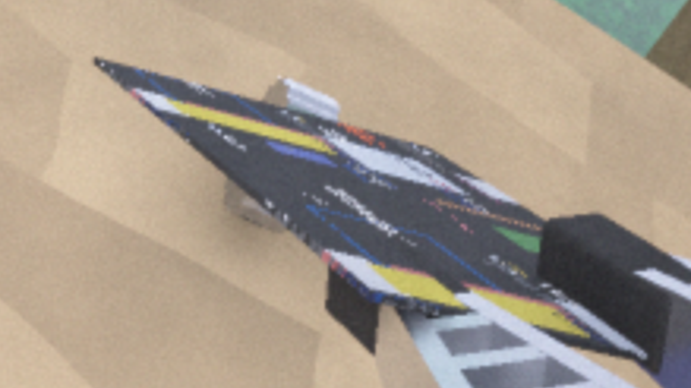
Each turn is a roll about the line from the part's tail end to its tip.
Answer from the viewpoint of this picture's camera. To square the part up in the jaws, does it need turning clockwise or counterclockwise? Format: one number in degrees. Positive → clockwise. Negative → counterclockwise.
-17.4
